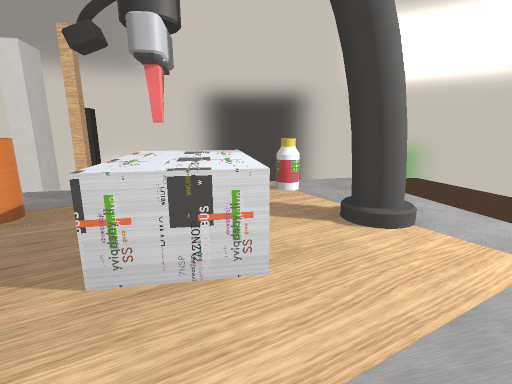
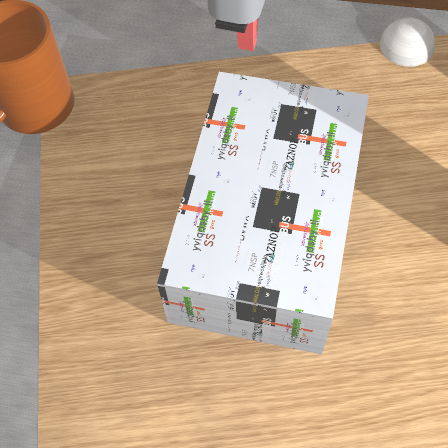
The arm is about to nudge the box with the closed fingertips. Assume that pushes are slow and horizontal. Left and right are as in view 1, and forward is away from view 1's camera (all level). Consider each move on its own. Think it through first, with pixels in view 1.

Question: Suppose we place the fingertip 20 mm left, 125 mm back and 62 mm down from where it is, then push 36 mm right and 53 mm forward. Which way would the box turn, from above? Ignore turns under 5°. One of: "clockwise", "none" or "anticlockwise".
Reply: Center of mass: (187, 196)
Path: (99, 184) to (155, 175)
Looking along the push, its line passes 49 mm left of the center of mass.
Pushing on the left turns it clockwise.
Answer: clockwise

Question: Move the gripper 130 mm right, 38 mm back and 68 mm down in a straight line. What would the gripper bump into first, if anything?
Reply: Path of the gripper's tip: (158, 122) to (254, 176)
Height above the table: 122 mm to 55 mm
After 85 mm, a finger hits the box at (207, 151).
Answer: The box

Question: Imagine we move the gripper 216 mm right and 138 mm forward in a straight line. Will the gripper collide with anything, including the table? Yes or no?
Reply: Path of the gripper's tip: (158, 122) to (302, 124)
Height above the table: 122 mm to 122 mm
Nothing is in the way.
Answer: No
